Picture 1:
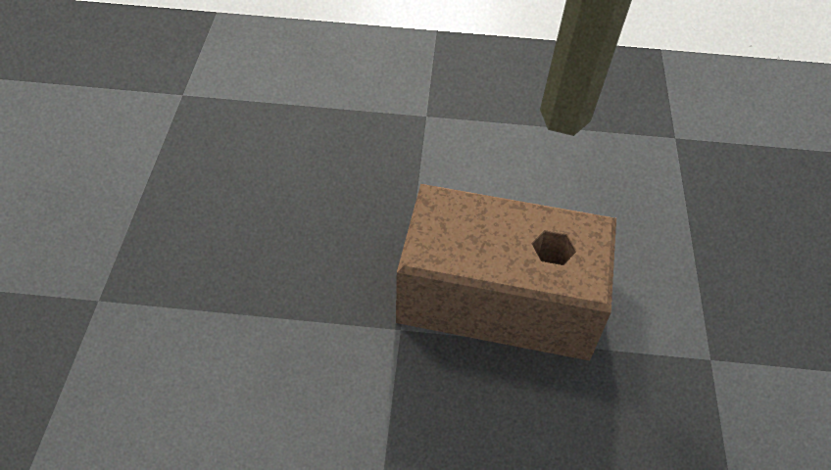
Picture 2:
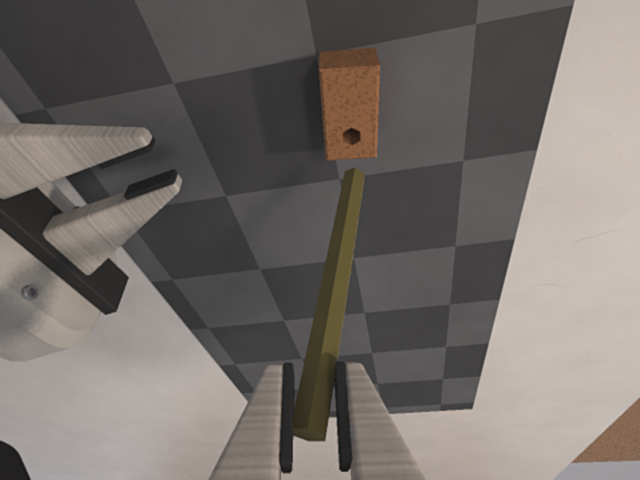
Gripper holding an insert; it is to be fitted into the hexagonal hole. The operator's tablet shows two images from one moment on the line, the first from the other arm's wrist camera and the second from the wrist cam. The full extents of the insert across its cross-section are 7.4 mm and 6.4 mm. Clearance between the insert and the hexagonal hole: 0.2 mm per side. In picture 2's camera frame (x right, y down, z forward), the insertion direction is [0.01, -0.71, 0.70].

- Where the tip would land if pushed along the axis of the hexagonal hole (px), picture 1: [532, 246]
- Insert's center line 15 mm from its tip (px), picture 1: [586, 43]
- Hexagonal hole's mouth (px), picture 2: [351, 136]
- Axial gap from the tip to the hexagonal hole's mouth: 31.6 mm

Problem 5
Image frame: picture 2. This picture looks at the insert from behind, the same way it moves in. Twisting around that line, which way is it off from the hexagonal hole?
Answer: Clockwise.

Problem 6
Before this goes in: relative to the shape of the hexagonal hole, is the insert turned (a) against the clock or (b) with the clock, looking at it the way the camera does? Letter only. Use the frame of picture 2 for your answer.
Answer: b
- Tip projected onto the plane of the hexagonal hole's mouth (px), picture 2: [349, 127]
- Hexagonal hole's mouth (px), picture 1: [554, 247]
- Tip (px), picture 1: [565, 115]
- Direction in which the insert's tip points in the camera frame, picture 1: [0.00, 0.47, 0.88]

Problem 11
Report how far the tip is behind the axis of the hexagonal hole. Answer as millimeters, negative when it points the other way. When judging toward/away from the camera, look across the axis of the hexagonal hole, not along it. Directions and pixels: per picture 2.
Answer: -3.9

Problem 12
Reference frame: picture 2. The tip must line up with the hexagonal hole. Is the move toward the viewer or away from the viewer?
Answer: Away
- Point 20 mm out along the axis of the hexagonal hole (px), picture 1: [576, 171]

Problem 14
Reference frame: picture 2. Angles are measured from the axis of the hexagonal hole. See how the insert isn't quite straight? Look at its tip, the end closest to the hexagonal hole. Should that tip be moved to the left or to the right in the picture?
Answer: Left

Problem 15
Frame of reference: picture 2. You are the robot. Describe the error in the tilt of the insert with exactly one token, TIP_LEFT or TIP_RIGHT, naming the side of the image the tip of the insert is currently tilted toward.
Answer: TIP_RIGHT
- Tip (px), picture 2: [354, 176]
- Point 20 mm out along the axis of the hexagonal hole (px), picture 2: [354, 166]
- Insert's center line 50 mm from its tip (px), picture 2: [331, 305]
